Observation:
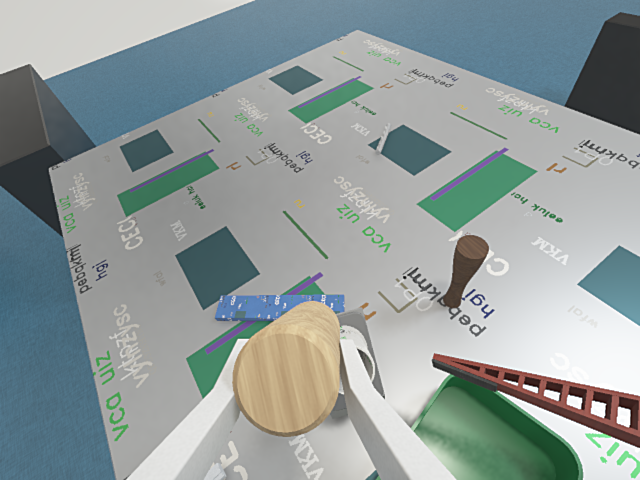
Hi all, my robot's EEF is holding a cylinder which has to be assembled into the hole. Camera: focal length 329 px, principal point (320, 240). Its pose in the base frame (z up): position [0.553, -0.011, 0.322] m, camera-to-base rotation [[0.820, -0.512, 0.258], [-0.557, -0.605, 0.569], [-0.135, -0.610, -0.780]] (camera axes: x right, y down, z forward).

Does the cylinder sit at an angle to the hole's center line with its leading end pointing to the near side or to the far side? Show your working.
Leading end at (312, 329)
50 mm back along its center line: (300, 351)
If it were straight, that would be at (312, 363)
The difference has a component of 14.1 px to the near side
At about 2.81 px/mm, that's 14.1 / 2.81 = 5.0 mm
Its back end leans asin(5.0 / 50) = 6° that way, so its leading end points to the far side
So: Far side
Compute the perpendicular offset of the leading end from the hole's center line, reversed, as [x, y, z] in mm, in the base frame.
[0.7, -36.8, -26.3]
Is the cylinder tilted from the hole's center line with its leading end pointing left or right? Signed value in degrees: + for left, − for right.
-4
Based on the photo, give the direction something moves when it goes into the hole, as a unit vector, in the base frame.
[0.23, 0.57, -0.79]
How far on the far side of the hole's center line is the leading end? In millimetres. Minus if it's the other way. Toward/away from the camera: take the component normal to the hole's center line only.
-42.1
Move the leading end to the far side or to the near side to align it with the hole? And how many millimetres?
42.1 mm to the far side
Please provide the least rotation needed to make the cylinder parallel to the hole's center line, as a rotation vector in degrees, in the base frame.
[7, 0, 2]
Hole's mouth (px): (350, 370)
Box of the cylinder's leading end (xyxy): [288, 304, 335, 353]
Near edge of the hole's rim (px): (345, 347)
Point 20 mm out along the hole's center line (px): (354, 383)
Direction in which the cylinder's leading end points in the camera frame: [0.06, 0.11, 0.99]
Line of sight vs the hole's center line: 21°
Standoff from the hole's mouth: 45.4 mm
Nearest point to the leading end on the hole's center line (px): (360, 403)
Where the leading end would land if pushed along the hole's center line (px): (312, 311)
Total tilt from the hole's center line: 7°
